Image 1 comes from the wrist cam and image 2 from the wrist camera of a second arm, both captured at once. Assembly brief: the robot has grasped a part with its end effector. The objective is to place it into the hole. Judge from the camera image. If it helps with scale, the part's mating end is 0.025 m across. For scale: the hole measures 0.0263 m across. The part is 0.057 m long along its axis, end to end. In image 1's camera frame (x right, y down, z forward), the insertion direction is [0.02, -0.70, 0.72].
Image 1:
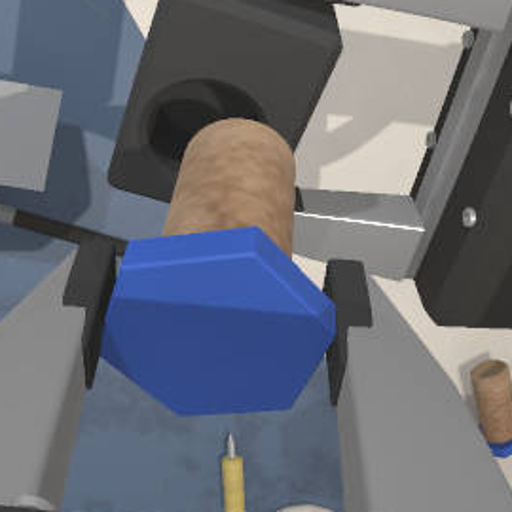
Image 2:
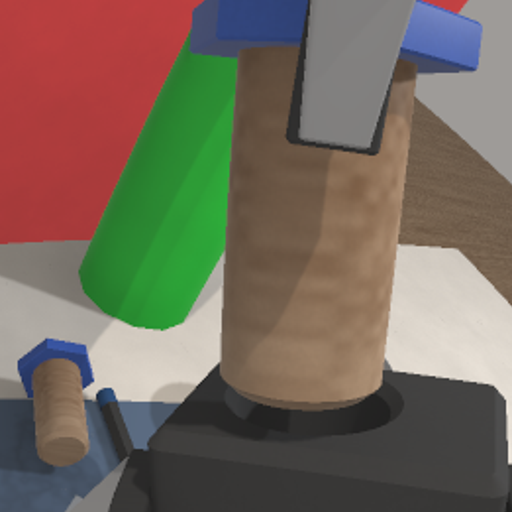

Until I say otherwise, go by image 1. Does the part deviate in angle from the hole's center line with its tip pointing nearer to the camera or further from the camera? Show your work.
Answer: Tip at (239, 163)
50 mm back along its center line: (216, 316)
If it were straight, that would be at (231, 324)
The difference has a component of 6.0 px nearer to the camera
At about 4.11 px/mm, that's 6.0 / 4.11 = 1.5 mm
Its rear end leans asin(1.5 / 50) = 2° that way, so its tip points further from the camera
Final answer: Further
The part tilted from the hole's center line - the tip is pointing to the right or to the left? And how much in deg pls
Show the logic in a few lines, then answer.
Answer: Tip at (239, 163)
50 mm back along its center line: (216, 316)
If it were straight, that would be at (231, 324)
The difference has a component of 15.9 px to the left
At about 5.87 px/mm, that's 15.9 / 5.87 = 2.7 mm
Its rear end leans asin(2.7 / 50) = 3° that way, so its tip points to the right
Final answer: Right, 3 degrees
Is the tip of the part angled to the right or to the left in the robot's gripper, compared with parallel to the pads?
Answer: Right
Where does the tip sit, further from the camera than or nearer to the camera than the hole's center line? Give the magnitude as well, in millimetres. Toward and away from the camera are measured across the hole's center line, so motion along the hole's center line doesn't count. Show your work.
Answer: Image 1: tip at (239, 163), hole at (203, 137)
Image 2: tip at (300, 385), hole at (314, 395)
Let g be the gap along the axis, d the offset away from image 1's camera, and s the offset to the right in image 1
s ≈ 8.7 mm
In image 1 it looks 4.7 mm out along the axis: 0.52 g + 0.85 d - 0.04 s = 4.7
In image 2 it looks 1.5 mm out along the axis: 0.92 g - 0.02 d - 0.39 s = 1.5
Solving: g = 5.4 mm, d = 2.6 mm
Final answer: Further, 2.6 mm
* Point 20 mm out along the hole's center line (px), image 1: (196, 187)
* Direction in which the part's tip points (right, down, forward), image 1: [0.07, -0.67, 0.74]
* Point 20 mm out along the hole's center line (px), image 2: (320, 280)
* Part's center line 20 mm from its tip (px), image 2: (310, 258)
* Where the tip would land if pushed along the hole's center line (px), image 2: (298, 417)
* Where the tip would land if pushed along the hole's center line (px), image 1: (240, 150)
